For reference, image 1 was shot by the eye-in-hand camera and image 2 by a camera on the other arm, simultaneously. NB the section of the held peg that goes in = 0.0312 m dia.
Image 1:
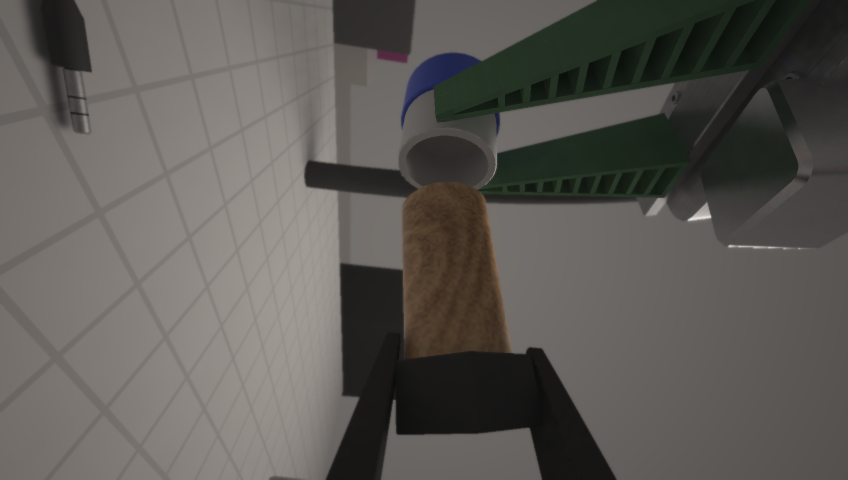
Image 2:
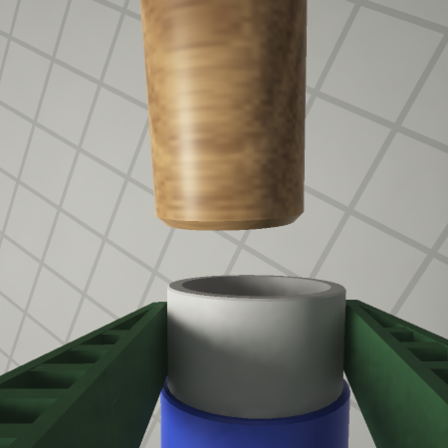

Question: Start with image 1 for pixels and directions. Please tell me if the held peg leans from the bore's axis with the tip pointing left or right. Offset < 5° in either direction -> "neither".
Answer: Left
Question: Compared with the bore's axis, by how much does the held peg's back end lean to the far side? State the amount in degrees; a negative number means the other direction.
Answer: -1
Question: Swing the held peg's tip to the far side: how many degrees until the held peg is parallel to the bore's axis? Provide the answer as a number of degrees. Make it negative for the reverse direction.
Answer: -1
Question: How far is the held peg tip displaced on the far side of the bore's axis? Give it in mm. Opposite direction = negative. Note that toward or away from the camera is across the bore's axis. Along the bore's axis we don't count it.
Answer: 5.8
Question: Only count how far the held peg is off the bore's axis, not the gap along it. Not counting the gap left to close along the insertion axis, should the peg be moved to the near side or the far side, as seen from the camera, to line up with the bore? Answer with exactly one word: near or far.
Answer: near
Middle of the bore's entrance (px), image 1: (446, 167)
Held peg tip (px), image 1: (443, 204)
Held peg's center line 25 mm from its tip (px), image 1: (449, 266)
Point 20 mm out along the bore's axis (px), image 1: (442, 211)
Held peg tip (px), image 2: (230, 221)
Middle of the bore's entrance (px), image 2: (255, 284)
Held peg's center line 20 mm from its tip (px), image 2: (227, 123)
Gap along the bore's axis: 13.3 mm
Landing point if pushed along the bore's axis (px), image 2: (229, 283)
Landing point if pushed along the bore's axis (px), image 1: (445, 177)
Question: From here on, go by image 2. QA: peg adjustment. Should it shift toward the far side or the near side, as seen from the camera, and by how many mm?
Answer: Near side, 1.5 mm
